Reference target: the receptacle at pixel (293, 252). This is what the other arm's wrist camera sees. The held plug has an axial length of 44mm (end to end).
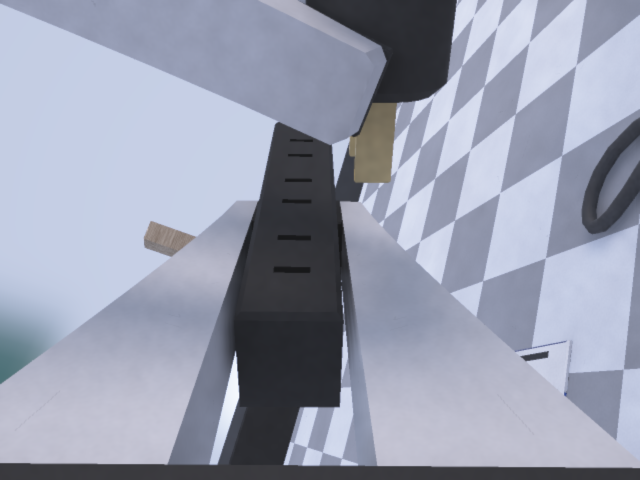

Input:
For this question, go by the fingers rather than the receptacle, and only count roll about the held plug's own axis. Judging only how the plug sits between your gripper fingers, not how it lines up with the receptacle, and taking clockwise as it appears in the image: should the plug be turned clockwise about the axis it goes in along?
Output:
Yes
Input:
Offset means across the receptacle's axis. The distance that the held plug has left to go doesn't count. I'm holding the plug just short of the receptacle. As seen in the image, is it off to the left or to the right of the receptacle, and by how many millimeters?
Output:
To the right, 14 mm
